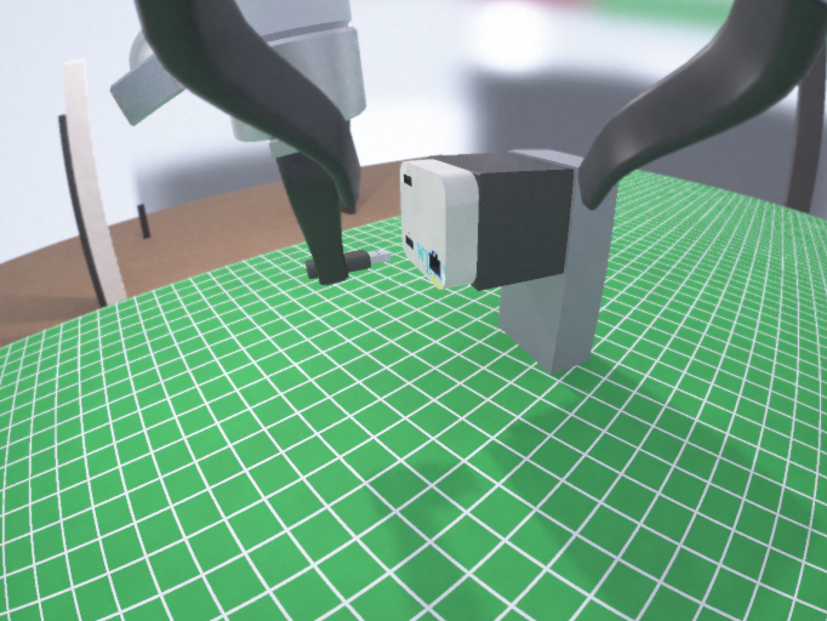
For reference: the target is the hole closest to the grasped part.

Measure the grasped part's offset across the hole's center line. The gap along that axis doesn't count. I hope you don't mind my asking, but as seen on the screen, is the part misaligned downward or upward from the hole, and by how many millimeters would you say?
Downward, 5.3 mm
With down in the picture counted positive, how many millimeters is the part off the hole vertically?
5.3 mm
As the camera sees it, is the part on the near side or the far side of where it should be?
the far side
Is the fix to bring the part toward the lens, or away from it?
Toward the lens, 3.8 mm.
